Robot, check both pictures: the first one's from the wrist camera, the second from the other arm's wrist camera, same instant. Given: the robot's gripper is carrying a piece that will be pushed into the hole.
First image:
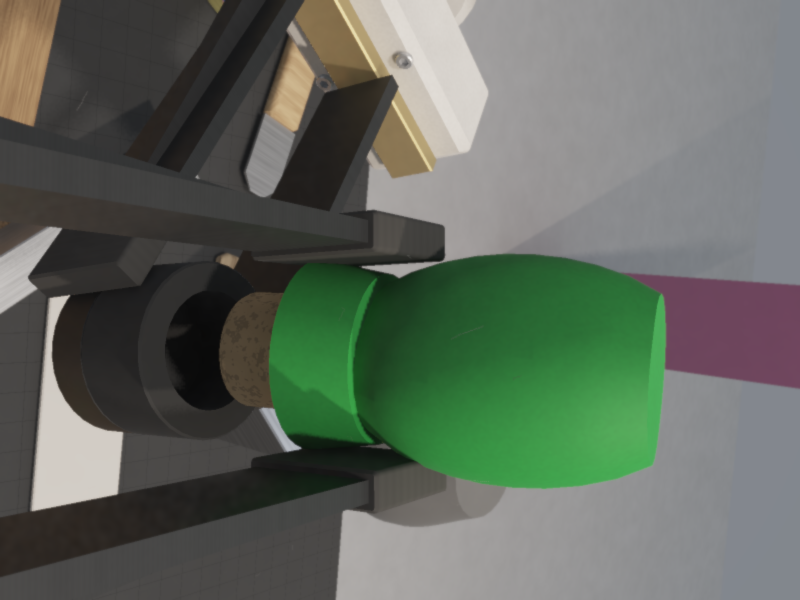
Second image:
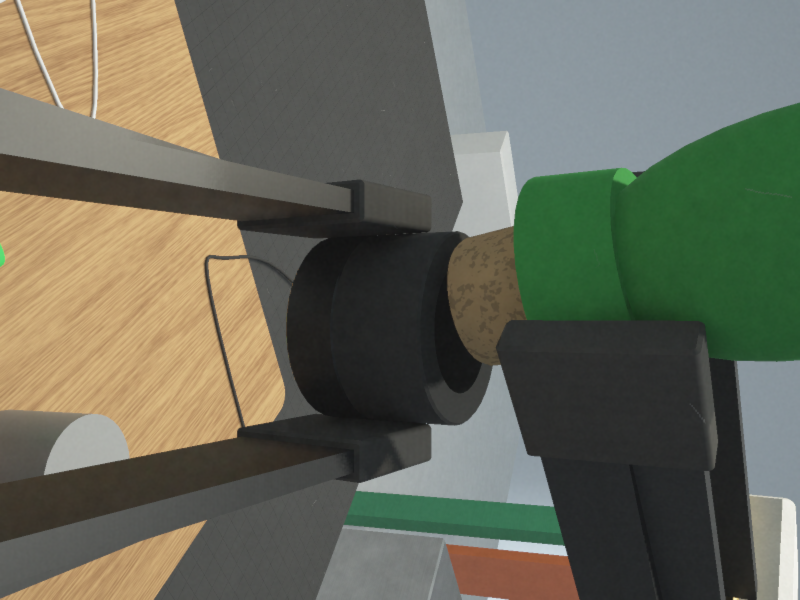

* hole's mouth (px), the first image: [212, 350]
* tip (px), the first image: [251, 348]
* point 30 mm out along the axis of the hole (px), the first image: [348, 351]
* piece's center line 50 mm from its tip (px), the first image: [525, 369]
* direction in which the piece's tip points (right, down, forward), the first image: [-0.92, -0.04, 0.39]
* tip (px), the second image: [478, 302]
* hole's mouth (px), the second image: [462, 328]
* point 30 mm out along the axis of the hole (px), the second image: [652, 330]
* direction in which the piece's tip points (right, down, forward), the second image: [-0.83, 0.18, 0.52]
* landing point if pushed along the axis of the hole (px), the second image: [453, 302]
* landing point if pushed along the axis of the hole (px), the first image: [234, 348]
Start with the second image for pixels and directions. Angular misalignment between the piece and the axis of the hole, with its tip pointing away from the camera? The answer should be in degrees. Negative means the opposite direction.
+4
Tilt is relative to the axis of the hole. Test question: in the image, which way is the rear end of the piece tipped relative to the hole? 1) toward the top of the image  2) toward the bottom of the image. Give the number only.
1
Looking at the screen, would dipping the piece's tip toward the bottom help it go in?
No
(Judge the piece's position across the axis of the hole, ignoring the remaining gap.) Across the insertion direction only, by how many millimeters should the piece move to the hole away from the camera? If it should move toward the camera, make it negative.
+3.5 mm
